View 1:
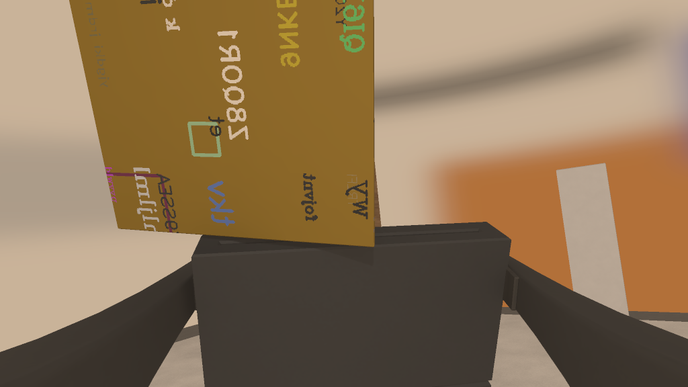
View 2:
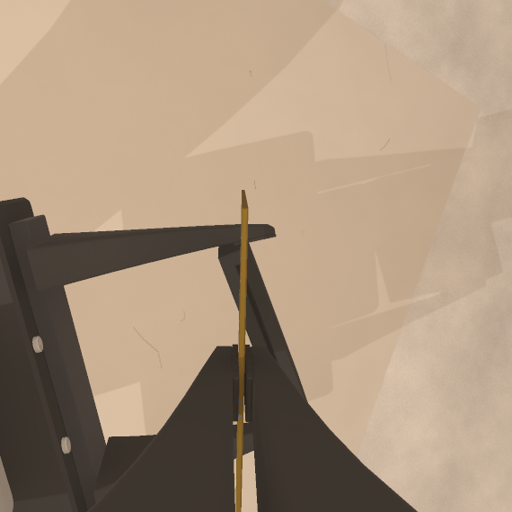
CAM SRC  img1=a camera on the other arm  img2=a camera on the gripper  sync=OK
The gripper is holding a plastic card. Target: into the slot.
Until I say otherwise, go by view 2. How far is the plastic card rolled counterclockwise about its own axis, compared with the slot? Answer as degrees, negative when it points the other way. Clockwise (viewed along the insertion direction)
-21.7

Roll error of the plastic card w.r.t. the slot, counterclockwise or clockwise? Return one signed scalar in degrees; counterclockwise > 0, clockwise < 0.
-21.7

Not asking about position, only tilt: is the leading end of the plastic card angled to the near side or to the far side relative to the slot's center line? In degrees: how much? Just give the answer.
2.2° to the far side

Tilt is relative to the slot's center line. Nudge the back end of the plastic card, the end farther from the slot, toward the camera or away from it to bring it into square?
Away from it

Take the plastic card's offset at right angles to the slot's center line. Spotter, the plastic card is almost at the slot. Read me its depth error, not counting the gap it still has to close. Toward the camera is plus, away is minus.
+23.4 mm

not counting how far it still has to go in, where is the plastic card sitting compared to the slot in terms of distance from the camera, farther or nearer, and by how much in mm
nearer, 23.4 mm

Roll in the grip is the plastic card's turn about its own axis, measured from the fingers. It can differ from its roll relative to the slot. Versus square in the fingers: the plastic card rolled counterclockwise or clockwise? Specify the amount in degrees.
0.0°

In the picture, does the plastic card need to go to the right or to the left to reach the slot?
It needs to go to the right.

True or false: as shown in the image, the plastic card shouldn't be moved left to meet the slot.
True

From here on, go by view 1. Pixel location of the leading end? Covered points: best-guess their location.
(237, 236)

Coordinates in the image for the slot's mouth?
(356, 236)

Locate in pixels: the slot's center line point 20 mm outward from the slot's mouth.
(358, 139)

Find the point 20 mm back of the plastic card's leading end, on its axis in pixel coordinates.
(225, 135)

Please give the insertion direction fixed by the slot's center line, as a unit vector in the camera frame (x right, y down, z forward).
[-0.01, 0.96, 0.28]

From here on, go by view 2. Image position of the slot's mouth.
(267, 343)

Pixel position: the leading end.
(241, 277)

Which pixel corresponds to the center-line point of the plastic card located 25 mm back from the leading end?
(241, 294)

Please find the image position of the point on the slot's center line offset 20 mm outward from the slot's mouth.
(273, 367)

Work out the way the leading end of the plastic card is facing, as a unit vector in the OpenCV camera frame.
[0.04, -0.16, 0.99]

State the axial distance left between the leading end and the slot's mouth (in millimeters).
1.3

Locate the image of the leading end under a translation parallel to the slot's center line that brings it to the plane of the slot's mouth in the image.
(241, 276)

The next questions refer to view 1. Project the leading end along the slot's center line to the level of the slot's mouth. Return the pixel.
(238, 242)
